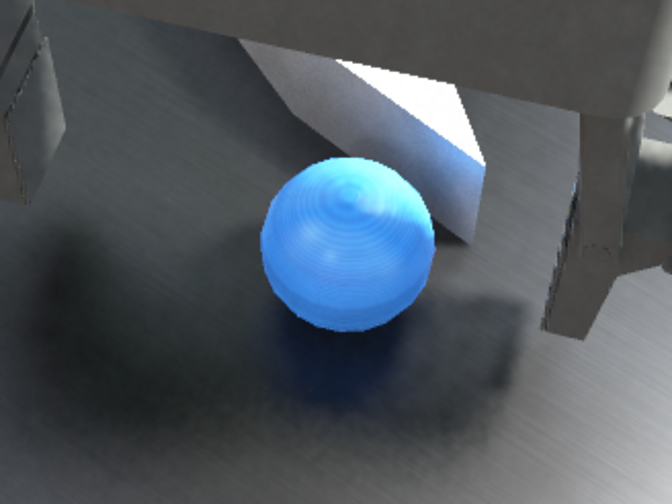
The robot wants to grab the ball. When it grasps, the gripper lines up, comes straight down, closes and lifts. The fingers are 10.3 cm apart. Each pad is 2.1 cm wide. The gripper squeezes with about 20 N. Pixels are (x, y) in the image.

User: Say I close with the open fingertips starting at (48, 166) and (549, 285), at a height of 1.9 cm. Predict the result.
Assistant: It's held firmly, and lifts cleanly.
